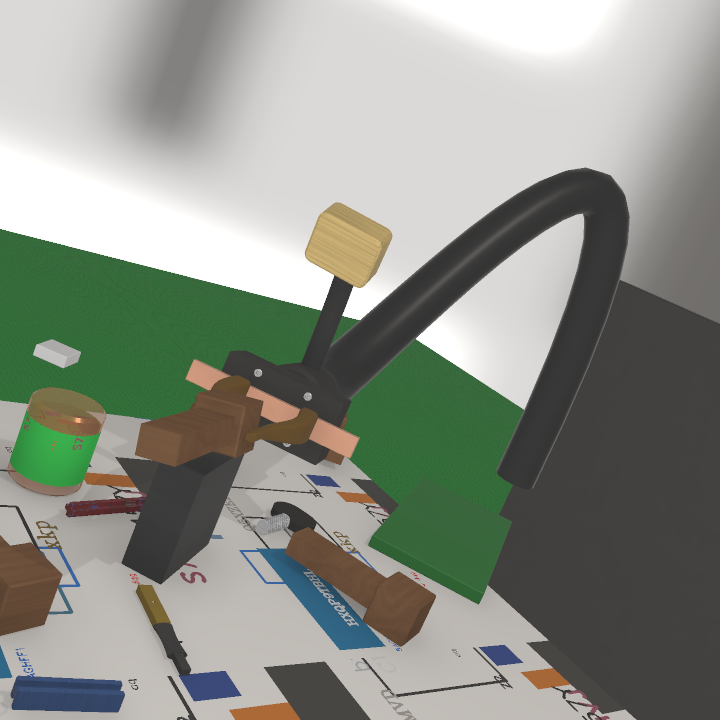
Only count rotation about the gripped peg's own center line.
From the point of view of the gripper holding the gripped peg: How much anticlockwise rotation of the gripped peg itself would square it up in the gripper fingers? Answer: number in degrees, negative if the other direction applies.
+11
